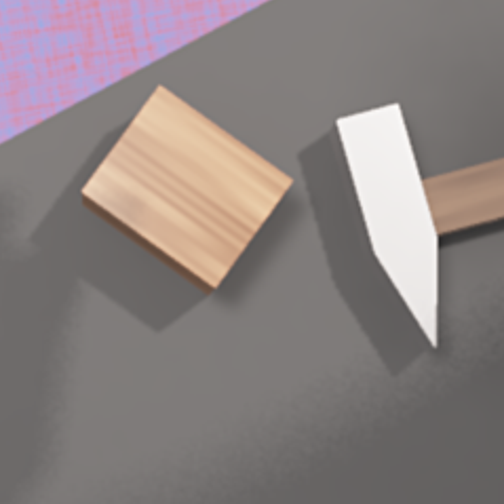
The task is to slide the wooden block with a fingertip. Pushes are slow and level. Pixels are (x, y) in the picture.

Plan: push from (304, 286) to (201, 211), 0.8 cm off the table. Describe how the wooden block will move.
It slides along with almost no turn.
